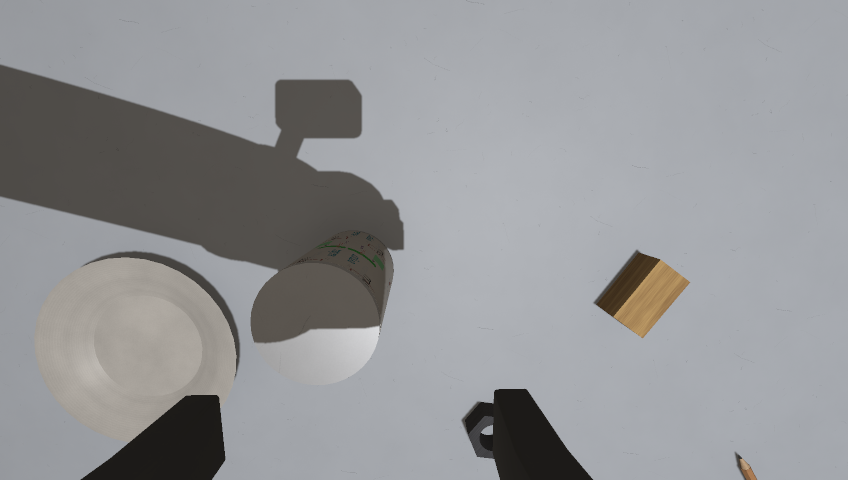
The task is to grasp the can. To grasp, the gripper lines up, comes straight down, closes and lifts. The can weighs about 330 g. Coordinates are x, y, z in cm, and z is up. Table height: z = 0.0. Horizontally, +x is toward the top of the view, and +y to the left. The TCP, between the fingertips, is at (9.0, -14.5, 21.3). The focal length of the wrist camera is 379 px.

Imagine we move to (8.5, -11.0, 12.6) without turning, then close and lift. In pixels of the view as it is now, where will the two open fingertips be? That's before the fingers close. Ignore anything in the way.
(241, 324) and (389, 322)

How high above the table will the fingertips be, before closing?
12.6 cm

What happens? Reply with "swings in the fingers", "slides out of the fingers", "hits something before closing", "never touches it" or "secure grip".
never touches it

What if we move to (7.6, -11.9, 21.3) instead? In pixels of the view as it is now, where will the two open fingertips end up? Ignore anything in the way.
(132, 476) and (399, 470)

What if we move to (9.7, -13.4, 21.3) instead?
(177, 406) and (452, 400)

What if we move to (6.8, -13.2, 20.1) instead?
(204, 467) and (440, 462)
